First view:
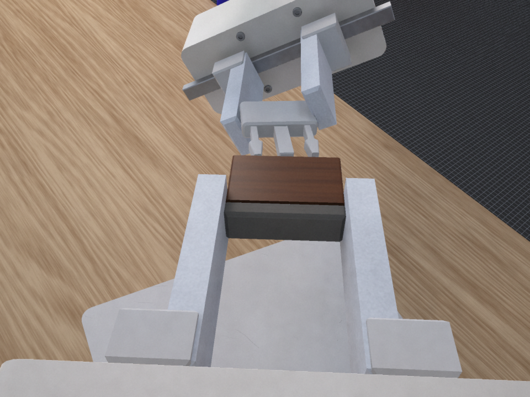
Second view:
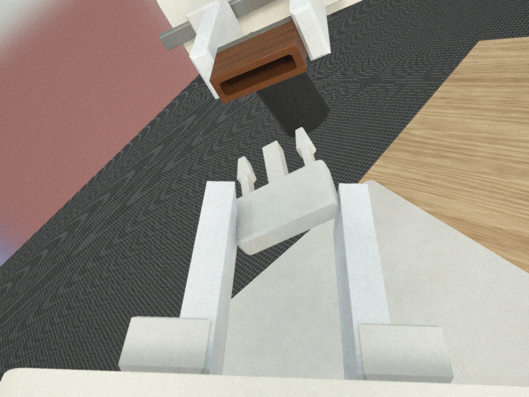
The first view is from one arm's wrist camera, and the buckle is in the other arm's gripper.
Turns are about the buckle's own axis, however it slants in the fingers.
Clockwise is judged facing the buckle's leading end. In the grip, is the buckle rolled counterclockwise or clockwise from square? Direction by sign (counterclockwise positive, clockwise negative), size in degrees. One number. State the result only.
-27
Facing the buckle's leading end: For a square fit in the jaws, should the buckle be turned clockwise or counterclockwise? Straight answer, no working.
Counterclockwise
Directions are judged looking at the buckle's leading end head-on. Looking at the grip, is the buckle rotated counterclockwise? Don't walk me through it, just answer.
No
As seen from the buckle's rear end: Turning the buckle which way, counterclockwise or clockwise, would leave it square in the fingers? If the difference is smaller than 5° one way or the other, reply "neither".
Clockwise
